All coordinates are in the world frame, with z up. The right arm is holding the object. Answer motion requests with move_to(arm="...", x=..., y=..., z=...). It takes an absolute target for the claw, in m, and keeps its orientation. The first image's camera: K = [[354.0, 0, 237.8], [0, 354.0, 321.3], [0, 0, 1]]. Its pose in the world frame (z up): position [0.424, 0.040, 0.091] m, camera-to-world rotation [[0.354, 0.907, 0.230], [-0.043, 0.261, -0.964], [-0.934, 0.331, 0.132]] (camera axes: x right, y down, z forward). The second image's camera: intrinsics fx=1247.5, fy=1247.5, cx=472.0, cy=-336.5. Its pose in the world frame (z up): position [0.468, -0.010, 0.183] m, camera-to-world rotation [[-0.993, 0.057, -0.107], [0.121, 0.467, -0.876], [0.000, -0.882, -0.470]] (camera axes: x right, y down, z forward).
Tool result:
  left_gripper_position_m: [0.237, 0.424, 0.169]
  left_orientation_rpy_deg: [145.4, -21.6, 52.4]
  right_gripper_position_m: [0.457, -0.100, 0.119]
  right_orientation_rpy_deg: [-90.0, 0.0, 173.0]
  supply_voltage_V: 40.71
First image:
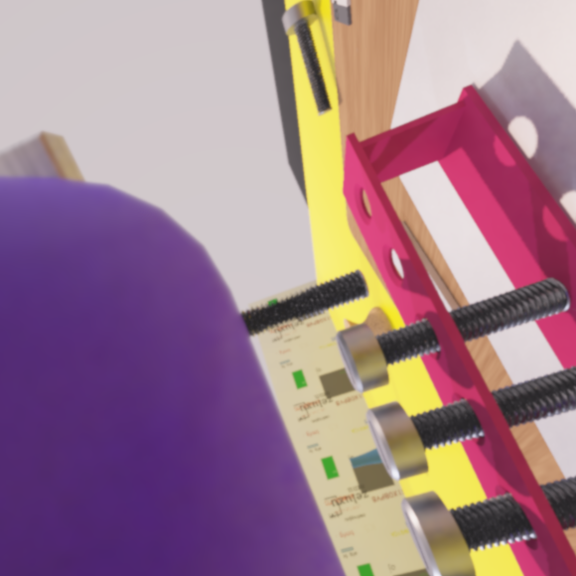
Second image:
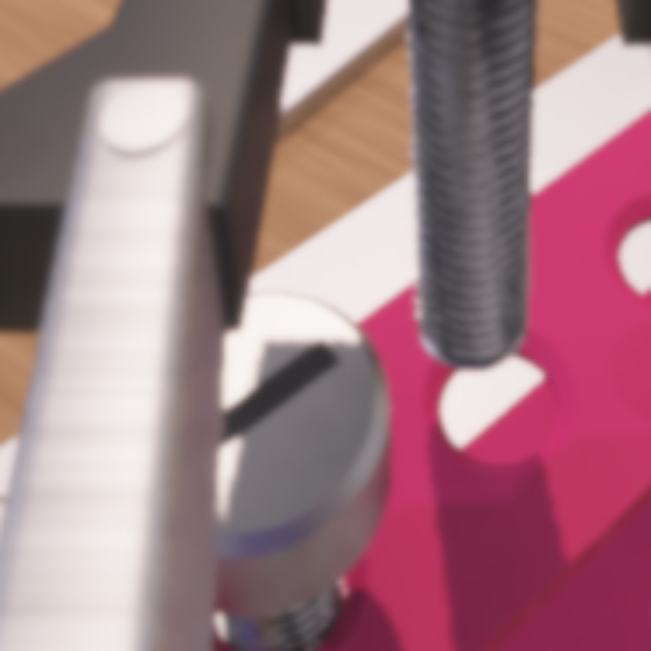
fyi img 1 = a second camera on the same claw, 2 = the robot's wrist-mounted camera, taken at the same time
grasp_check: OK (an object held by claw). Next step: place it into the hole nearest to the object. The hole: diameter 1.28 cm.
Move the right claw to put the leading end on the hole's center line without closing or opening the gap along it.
move_to(arm="right", x=0.454, y=-0.099, z=0.119)
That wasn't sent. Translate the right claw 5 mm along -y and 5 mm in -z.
move_to(arm="right", x=0.457, y=-0.105, z=0.114)
